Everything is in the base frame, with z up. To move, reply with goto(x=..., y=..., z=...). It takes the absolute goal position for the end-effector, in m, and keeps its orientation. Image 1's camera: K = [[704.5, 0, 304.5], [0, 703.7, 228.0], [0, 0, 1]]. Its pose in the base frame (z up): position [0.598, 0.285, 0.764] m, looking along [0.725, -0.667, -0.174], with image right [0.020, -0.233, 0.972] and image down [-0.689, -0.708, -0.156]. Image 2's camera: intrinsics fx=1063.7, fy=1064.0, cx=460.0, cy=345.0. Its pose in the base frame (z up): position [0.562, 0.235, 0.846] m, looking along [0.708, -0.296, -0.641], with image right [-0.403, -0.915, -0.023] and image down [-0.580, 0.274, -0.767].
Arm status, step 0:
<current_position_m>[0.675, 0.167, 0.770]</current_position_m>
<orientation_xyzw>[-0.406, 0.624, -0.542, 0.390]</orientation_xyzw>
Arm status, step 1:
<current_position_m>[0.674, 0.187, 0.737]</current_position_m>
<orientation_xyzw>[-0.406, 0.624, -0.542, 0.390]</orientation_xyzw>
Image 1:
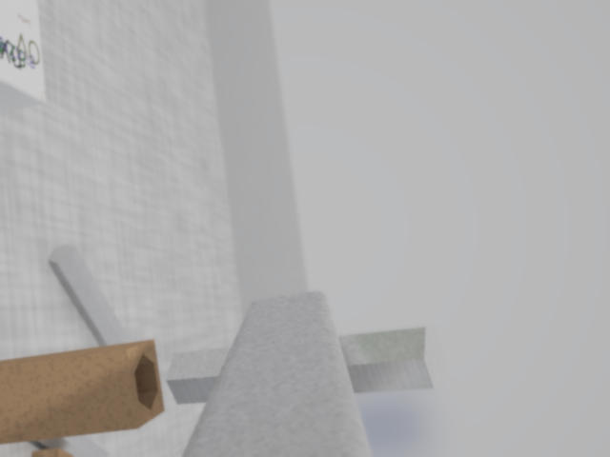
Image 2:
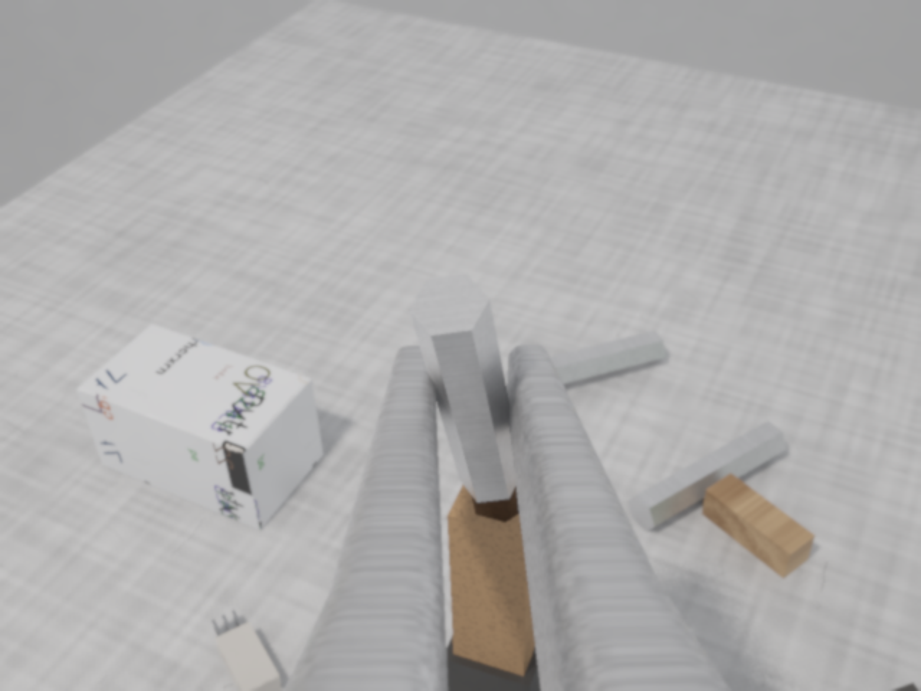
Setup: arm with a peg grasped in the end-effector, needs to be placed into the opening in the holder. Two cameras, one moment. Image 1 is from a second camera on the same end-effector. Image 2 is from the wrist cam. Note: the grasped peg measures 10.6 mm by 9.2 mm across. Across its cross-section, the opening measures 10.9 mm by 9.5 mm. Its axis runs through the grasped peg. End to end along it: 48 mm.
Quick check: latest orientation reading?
[-0.406, 0.624, -0.542, 0.390]

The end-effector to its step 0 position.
goto(x=0.675, y=0.167, z=0.770)

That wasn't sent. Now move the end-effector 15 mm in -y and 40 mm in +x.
goto(x=0.714, y=0.172, z=0.737)
